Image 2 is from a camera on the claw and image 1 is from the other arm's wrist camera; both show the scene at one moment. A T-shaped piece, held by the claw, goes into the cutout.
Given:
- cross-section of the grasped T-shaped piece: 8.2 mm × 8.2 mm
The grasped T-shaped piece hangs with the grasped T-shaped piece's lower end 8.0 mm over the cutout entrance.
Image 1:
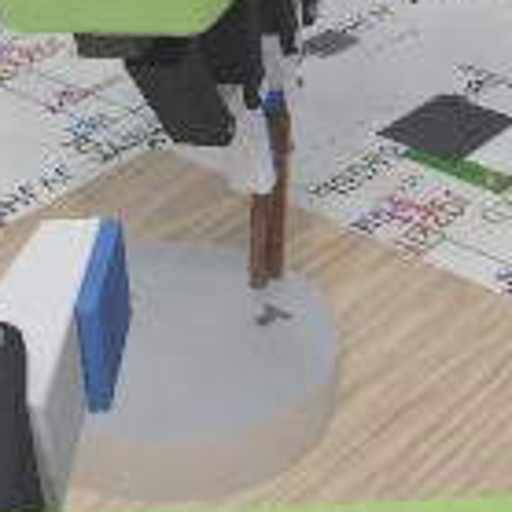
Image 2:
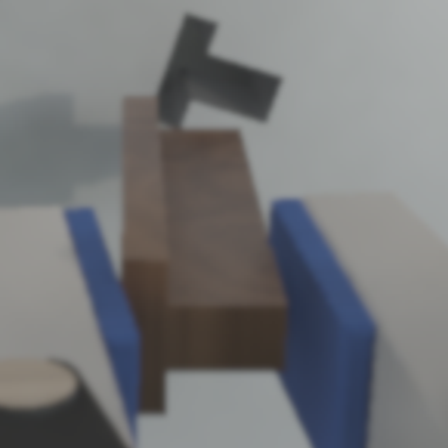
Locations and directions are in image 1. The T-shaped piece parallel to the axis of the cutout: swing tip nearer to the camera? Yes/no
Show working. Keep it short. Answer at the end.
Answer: If it were straight, the T-shaped piece would be seen about 56° from end-on
It's seen about 57° from end-on
Its rear end leans 57 - 56 = 1° further from the camera, so its tip points nearer to the camera
So: no
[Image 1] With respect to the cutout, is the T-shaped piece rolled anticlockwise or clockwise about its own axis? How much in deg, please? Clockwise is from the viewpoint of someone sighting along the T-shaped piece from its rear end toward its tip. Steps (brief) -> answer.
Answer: Across its tip, its midline runs from [246, 277] to [277, 284]
Matched to the cutout, that would run from [249, 274] to [274, 286]
So it's rolled about 19° anticlockwise
So: 19° anticlockwise
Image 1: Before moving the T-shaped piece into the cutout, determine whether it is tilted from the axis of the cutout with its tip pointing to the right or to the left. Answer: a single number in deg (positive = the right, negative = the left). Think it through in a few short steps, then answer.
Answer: Tip at [261, 280]
30 mm back along its center line: [266, 174]
If it were straight, that would be at [263, 176]
The difference has a component of 2.7 px to the right
At about 4.24 px/mm, that's 2.7 / 4.24 = 0.6 mm
Its rear end leans asin(0.6 / 30) = 1° that way, so its tip points to the left
So: -1
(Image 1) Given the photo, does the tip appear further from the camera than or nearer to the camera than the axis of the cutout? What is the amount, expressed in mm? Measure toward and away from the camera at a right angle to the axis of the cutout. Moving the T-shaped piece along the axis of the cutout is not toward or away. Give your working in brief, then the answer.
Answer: Tip at [261, 280], cutout at [269, 316]
Gap along the axis ≈ 8.0 mm
Pushed straight in, it lands at [261, 306]
Its miss has a component of 9.9 px further from the camera
Scale that way ≈ 2.31 px/mm
Offset = 9.9 / 2.31 = 4.3 mm
So: 4.3 mm further
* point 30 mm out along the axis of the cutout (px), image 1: [271, 214]
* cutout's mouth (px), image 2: [220, 83]
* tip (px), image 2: [180, 152]
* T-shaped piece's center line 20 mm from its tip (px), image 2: [188, 220]
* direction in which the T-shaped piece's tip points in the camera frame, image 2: [0.14, -0.28, 0.95]
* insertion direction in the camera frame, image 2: [0.11, -0.29, 0.95]
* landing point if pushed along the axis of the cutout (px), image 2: [174, 128]
